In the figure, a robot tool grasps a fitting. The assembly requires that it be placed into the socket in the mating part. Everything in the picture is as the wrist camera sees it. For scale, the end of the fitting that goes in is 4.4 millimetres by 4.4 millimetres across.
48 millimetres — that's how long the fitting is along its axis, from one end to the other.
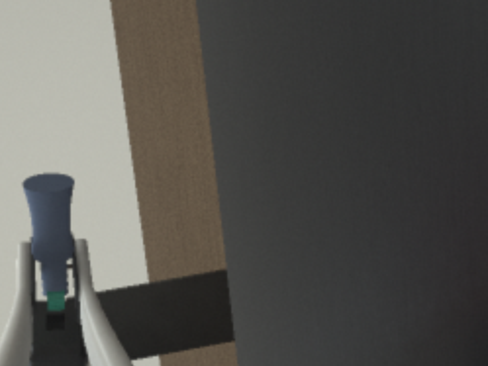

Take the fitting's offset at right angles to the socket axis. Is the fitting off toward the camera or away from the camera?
away from the camera

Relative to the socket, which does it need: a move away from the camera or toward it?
toward

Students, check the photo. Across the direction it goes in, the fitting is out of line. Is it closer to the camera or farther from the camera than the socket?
Farther
